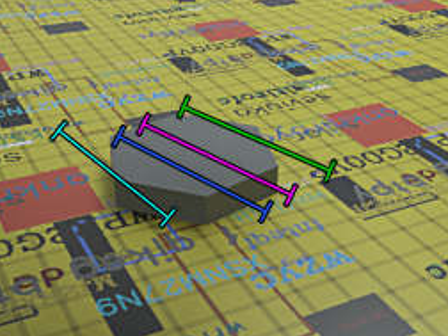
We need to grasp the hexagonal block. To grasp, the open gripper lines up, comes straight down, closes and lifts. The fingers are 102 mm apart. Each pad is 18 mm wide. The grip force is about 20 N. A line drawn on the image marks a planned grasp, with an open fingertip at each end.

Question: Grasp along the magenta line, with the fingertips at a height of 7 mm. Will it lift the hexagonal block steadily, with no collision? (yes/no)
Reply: yes
